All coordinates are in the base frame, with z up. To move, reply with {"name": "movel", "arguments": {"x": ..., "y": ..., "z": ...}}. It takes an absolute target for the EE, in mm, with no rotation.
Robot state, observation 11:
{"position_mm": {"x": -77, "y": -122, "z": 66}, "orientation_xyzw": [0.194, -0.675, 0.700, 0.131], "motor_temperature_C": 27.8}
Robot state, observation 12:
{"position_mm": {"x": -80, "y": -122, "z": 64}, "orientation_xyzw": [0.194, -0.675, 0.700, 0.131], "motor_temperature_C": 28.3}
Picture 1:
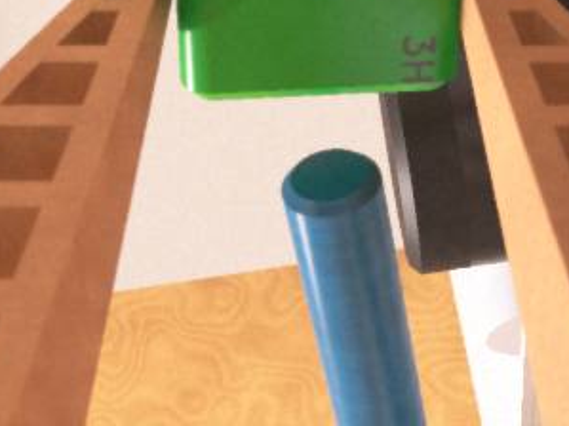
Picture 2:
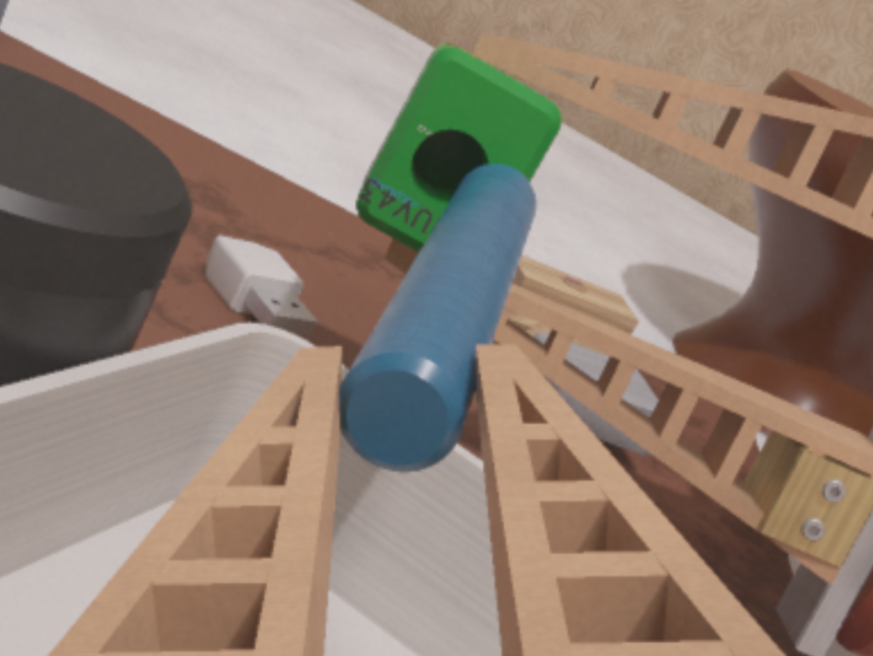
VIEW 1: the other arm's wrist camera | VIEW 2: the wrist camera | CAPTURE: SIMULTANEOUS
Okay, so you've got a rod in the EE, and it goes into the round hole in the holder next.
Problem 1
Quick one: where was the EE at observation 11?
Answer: {"x": -77, "y": -122, "z": 66}
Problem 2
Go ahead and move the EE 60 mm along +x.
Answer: {"name": "movel", "arguments": {"x": -20, "y": -122, "z": 64}}
